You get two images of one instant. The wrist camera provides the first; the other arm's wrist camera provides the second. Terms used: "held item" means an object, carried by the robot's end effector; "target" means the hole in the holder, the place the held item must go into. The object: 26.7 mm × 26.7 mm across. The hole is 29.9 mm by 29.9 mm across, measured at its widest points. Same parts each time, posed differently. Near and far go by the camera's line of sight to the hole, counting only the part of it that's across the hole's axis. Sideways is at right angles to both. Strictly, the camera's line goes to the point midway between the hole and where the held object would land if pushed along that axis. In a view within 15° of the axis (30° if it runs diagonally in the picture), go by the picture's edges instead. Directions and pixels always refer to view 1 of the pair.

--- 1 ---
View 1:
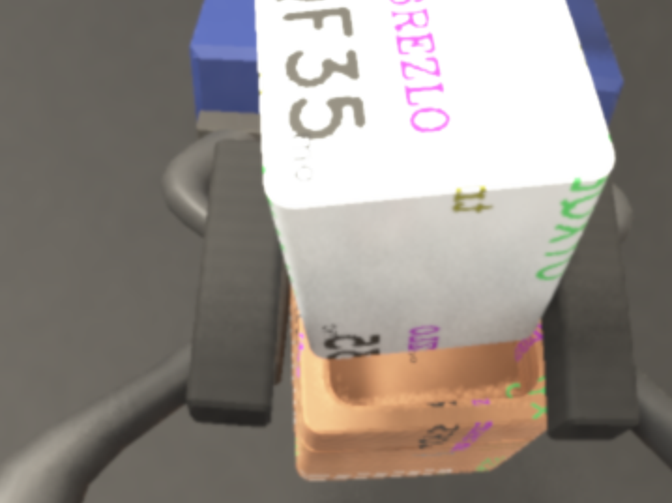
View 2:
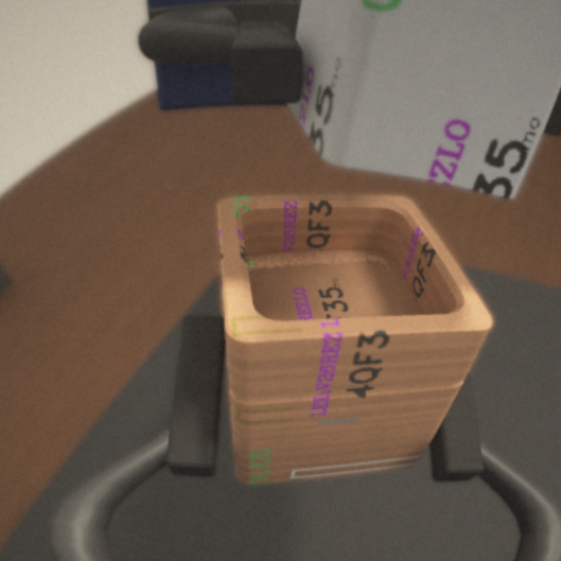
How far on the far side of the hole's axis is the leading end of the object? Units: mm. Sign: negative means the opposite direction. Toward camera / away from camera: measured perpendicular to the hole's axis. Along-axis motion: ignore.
-2.8

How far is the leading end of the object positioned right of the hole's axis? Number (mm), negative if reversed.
-4.8

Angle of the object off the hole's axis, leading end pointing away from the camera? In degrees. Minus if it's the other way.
3

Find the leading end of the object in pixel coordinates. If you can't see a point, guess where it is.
(412, 246)

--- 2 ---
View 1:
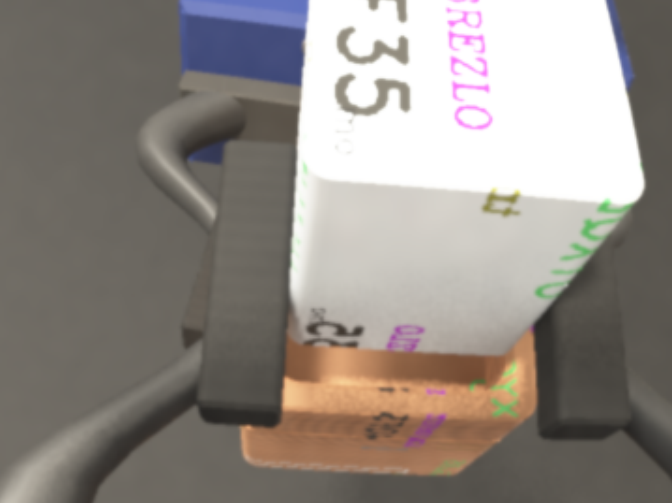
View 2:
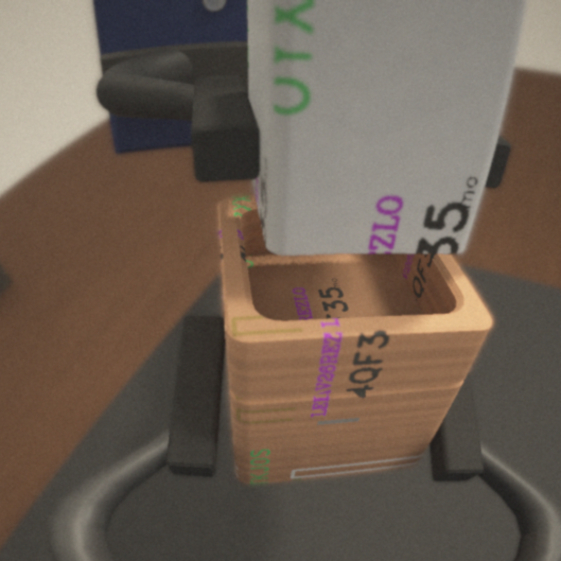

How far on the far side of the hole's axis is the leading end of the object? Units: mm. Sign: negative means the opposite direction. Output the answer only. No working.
0.0

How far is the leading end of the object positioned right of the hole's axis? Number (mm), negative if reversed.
0.0

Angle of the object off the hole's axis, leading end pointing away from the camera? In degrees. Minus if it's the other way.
0

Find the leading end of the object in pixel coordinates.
(402, 246)

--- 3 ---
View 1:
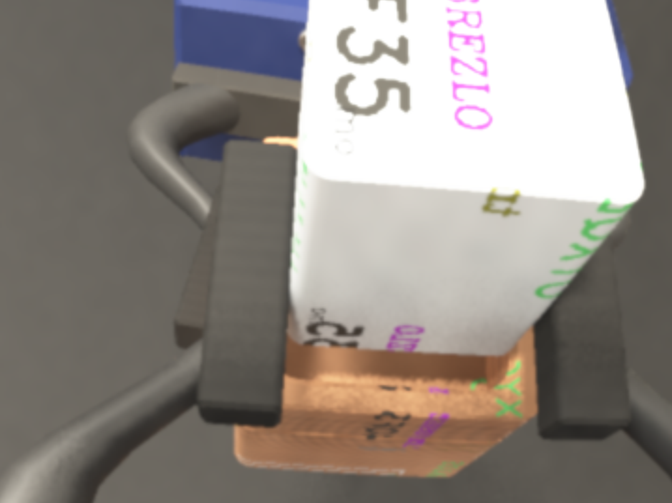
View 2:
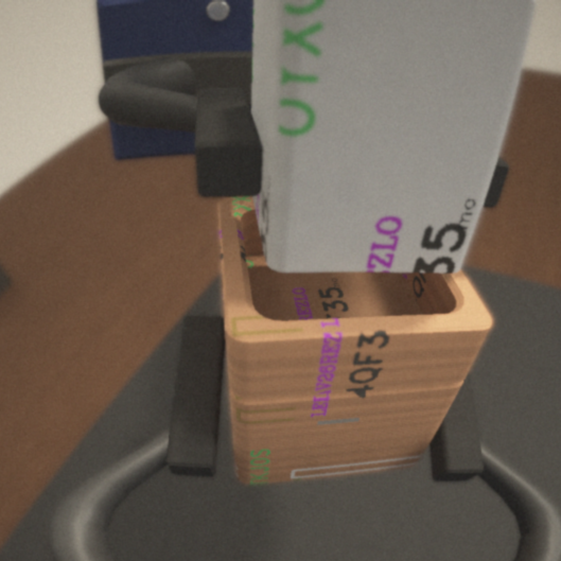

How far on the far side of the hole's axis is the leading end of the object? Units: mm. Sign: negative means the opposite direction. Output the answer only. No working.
0.5

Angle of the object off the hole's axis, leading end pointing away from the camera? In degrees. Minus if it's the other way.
1

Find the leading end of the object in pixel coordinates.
(402, 246)

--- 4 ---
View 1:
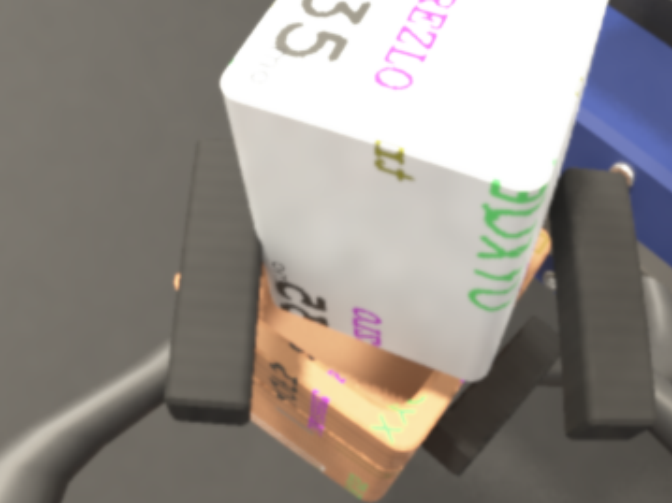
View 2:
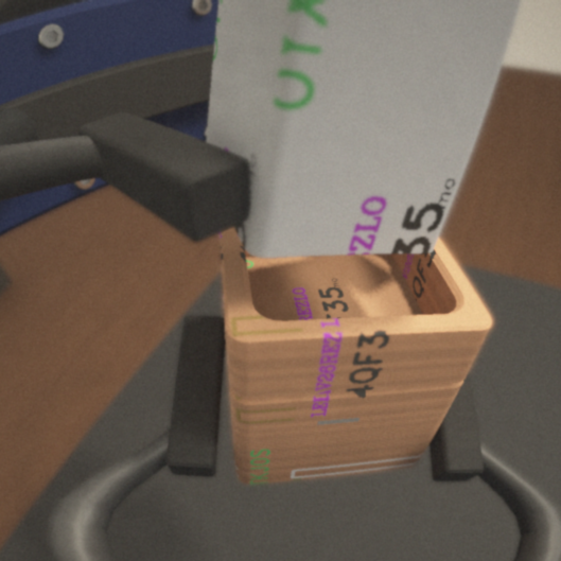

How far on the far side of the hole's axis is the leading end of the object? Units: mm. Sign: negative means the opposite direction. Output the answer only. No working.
-1.6

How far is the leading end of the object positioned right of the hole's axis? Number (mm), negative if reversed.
5.1

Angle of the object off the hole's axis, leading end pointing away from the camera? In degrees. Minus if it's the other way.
-2

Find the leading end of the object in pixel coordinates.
(414, 251)

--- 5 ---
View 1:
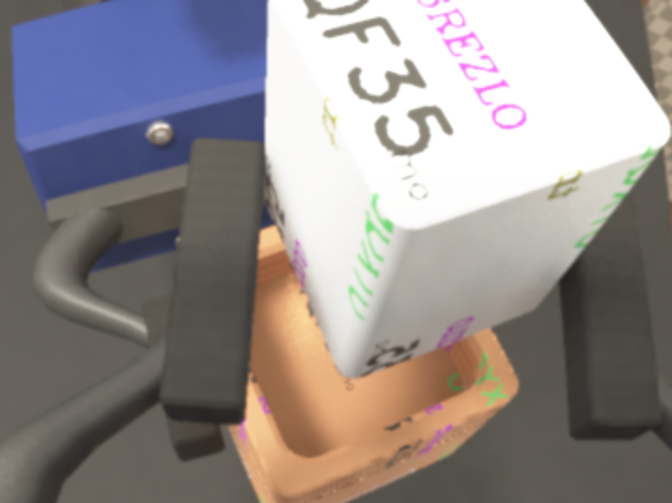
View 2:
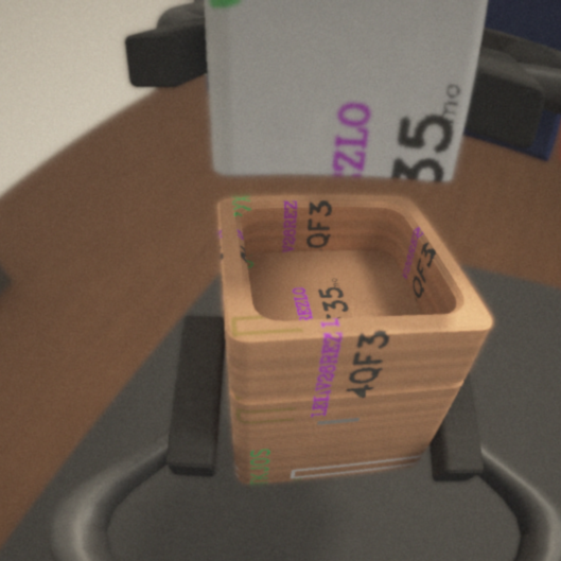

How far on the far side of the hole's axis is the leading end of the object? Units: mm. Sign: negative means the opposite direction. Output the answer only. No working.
4.5

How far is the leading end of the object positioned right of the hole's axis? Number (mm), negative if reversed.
3.1

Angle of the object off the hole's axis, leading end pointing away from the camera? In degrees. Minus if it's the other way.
0

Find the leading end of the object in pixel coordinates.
(402, 246)
